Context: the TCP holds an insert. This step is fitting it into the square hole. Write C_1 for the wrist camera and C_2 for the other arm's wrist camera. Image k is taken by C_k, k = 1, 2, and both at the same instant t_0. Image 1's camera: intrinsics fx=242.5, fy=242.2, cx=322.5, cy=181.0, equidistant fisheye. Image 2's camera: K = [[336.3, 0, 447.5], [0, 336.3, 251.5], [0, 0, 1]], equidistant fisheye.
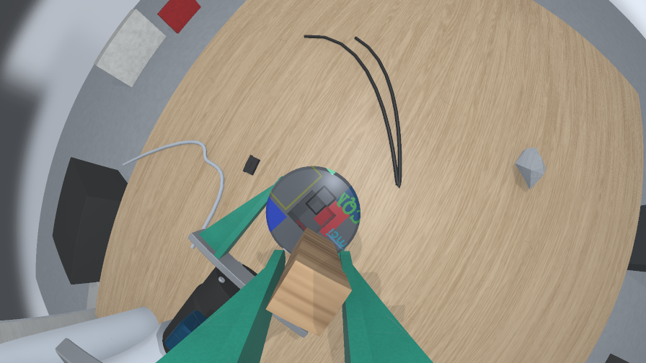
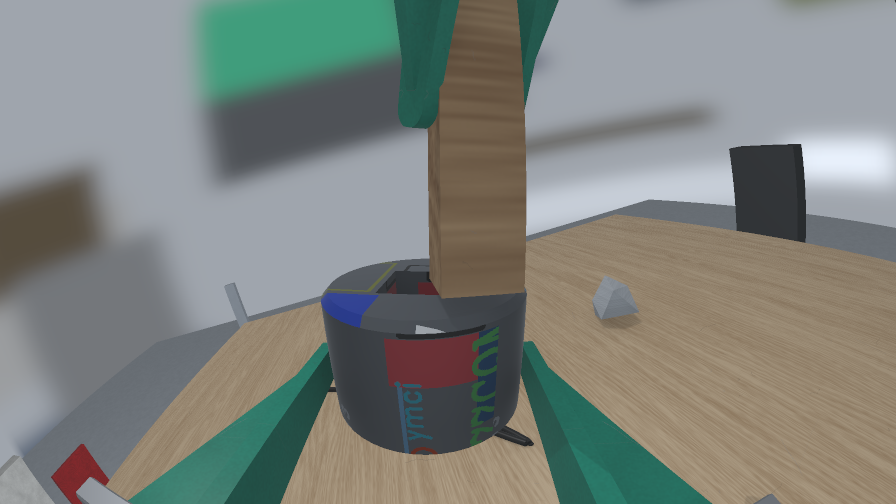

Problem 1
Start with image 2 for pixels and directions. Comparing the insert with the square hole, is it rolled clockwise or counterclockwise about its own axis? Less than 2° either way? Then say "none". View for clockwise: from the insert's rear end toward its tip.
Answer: Counterclockwise
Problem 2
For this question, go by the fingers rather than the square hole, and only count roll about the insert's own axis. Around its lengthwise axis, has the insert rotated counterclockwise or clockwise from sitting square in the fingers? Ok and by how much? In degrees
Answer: 30.1° clockwise
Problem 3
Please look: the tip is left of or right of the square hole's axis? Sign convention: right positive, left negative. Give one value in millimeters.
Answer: 13.4
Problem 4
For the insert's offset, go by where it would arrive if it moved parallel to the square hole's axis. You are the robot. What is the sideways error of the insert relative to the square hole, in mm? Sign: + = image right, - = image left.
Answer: +13.4 mm
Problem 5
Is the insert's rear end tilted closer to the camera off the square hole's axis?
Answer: No
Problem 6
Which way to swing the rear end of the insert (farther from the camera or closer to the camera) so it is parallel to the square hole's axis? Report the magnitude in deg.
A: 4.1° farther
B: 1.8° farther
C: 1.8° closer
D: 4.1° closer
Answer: D
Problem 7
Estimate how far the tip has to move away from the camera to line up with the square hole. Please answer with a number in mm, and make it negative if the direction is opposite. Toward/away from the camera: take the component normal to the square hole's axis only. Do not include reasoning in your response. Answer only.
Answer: 14.7
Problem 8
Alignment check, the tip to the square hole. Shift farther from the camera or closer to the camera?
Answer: Farther
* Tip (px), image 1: [312, 248]
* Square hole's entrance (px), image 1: [311, 214]
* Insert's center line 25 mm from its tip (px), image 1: [311, 258]
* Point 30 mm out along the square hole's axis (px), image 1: [306, 222]
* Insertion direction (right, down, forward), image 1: [0.02, 0.02, 1.00]
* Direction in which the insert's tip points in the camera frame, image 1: [-0.03, 0.07, 1.00]
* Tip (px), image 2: [473, 285]
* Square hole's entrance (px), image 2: [421, 281]
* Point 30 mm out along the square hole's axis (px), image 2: [418, 174]
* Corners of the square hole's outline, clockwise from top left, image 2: [395, 270], [461, 271], [456, 295], [375, 293]
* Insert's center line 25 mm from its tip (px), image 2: [473, 179]
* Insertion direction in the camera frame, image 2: [0.02, 0.98, 0.22]
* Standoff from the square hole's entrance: 3.6 mm
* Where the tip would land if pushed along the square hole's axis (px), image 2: [473, 299]
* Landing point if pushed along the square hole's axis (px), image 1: [312, 246]
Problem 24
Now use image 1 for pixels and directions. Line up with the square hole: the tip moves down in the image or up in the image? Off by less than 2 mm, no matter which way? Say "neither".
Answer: Up
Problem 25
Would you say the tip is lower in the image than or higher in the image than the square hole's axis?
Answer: Lower
